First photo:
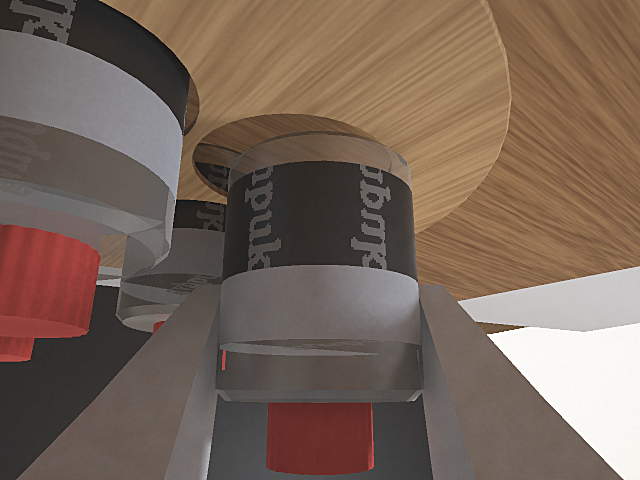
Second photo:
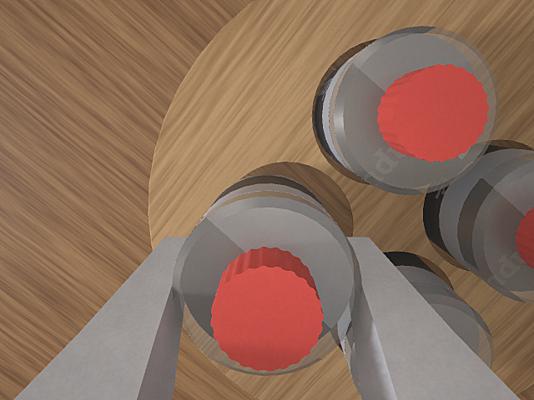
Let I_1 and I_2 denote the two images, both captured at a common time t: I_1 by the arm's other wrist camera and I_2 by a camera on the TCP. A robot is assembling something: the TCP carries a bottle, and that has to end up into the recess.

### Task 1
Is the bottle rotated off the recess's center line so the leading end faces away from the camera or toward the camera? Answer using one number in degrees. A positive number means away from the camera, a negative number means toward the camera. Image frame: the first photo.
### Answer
-3
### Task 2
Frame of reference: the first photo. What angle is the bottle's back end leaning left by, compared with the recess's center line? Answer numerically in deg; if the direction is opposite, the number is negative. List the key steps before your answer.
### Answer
Leading end at x=319, y=172
50 mm back along its center line: x=319, y=399
If it were straight, that would be at x=320, y=399
The difference has a component of 0.2 px right
At about 5.03 px/mm, that's 0.2 / 5.03 = 0.0 mm
Its back end leans asin(0.0 / 50) = 0° that way
So: 0
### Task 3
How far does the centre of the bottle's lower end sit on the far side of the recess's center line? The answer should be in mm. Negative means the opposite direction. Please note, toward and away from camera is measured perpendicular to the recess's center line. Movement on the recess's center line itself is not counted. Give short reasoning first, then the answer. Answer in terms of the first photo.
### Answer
The first photo: leading end at x=319, y=172, recess at x=292, y=172
The second photo: leading end at x=267, y=233, recess at x=285, y=229
Let g be the gap along the axis, d the offset away from the first photo's camera, and s the offset to the right in the first photo
s ≈ 6.4 mm
In the first photo it looks 0.0 mm out along the axis: 0.88 g + 0.47 d - 0.02 s = 0.0
In the second photo it looks 0.5 mm out along the axis: 0.29 g - 0.94 d - 0.19 s = 0.5
Solving: g = 1.0 mm, d = -1.5 mm
So: -1.5
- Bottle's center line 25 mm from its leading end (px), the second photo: x=267, y=256
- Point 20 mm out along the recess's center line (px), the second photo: x=288, y=248
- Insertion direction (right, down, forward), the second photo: [0.00, -0.21, 0.98]
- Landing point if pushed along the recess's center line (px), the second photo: x=267, y=232
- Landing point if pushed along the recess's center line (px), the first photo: x=319, y=169
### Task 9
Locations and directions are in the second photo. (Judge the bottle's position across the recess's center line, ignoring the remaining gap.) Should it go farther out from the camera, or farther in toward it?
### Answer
Farther in toward the camera, 0.8 mm.
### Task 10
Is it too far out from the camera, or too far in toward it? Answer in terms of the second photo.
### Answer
Too far out from the camera, 0.8 mm.
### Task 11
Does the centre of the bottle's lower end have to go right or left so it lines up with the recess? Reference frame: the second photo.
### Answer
Right
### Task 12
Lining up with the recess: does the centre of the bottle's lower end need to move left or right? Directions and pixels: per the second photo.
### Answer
Right
